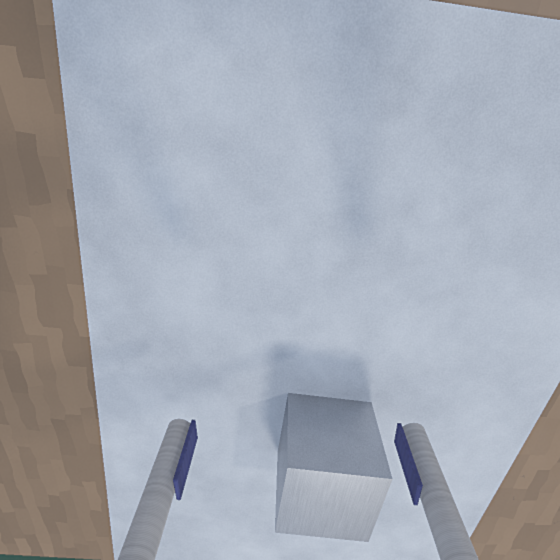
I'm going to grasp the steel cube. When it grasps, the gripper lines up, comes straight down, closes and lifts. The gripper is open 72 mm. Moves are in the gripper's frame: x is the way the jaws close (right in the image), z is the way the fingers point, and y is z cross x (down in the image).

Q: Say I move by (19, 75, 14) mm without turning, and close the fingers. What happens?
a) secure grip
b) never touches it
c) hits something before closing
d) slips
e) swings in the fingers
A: b

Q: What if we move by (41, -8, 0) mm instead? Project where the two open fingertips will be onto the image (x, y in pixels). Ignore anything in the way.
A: (311, 413) and (517, 416)

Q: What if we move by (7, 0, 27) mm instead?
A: (226, 379) and (394, 381)
